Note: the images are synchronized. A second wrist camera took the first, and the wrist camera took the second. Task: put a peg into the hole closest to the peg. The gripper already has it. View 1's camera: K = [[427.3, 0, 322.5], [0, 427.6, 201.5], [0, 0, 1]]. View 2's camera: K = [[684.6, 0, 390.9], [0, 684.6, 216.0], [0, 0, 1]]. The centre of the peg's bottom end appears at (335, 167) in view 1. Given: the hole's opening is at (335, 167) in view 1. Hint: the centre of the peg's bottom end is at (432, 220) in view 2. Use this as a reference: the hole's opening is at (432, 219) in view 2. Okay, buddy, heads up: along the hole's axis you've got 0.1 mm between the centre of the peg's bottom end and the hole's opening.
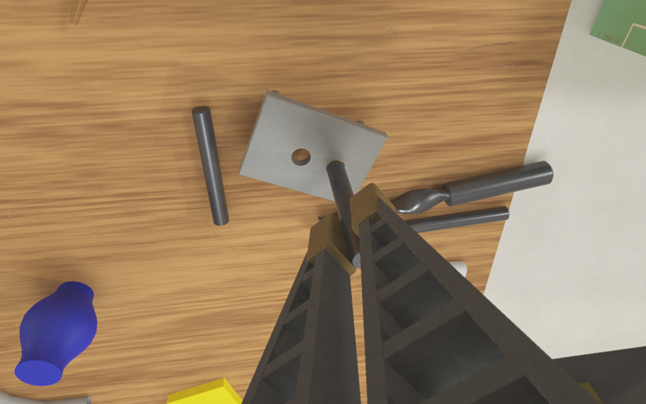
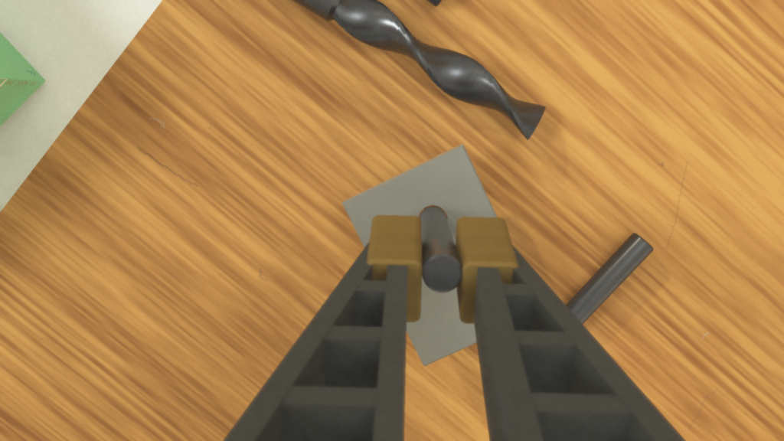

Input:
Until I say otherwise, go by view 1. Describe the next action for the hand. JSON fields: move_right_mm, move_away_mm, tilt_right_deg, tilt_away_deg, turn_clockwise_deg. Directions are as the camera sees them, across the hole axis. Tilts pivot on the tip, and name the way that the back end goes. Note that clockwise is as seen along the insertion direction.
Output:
{"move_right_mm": 0.1, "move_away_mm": 0.1, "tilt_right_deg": 0, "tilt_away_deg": 0, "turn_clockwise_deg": 0}
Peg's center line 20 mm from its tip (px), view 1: (344, 197)
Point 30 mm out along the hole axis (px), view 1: (349, 215)
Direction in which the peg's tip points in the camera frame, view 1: [-0.13, -0.56, 0.82]
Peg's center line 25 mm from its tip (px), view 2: (436, 241)
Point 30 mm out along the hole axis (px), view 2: (437, 246)
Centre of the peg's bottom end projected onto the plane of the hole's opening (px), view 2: (432, 220)
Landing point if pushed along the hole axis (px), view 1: (335, 167)
